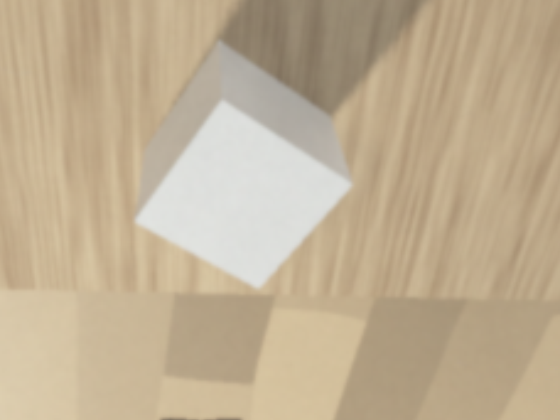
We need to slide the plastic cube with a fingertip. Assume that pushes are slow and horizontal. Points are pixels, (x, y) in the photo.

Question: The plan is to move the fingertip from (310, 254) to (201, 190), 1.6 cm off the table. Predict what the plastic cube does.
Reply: It slides, and turns clockwise by about 50° (seen from above).
